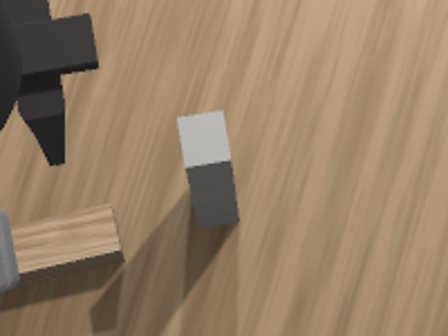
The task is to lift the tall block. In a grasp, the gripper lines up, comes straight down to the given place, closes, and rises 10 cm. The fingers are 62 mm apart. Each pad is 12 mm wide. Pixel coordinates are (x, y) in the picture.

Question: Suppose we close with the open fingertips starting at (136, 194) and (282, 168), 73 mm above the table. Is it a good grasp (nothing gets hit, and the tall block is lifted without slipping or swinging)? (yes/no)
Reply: yes
